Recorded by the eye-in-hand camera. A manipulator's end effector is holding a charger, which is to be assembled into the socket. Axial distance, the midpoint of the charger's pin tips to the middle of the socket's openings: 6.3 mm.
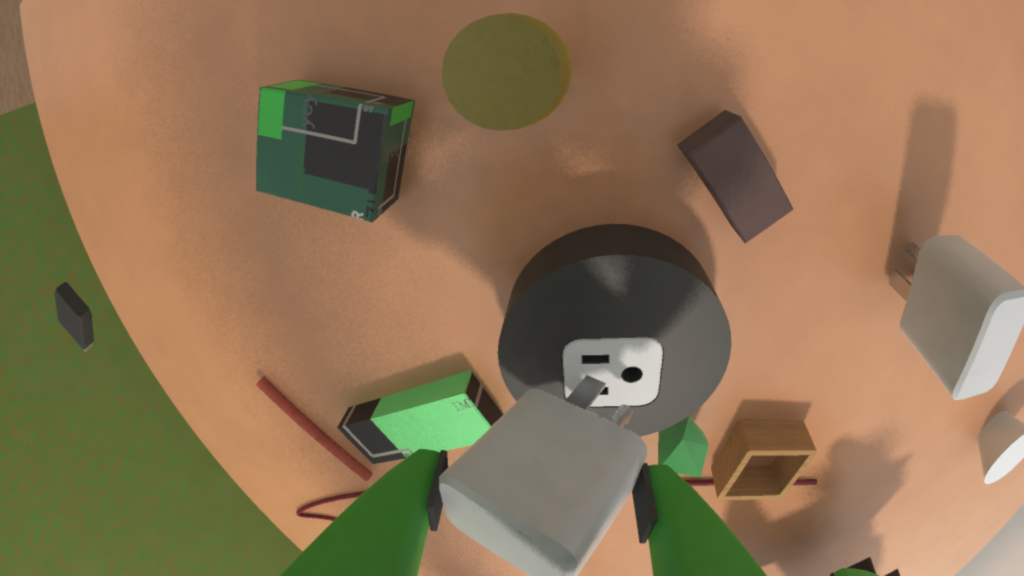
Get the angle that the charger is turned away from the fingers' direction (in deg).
32°
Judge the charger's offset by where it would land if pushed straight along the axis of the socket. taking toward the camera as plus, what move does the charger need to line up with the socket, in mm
+5 mm
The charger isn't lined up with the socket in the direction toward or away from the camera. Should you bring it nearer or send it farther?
Nearer
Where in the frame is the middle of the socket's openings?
(612, 375)
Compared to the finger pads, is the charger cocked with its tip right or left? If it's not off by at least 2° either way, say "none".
Right
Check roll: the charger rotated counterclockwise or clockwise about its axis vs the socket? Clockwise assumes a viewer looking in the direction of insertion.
Clockwise
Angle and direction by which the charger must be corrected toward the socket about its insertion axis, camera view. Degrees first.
7° counterclockwise
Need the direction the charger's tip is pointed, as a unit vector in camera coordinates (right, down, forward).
[0.59, -0.42, 0.69]
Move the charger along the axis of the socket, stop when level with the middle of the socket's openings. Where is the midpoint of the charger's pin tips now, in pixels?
(608, 387)
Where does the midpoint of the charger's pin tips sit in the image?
(609, 402)
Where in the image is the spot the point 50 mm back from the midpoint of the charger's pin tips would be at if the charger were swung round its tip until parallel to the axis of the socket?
(612, 557)
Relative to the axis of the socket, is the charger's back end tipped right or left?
Left
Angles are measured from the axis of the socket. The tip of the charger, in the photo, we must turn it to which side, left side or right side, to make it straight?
left
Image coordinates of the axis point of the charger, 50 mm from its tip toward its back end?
(508, 528)
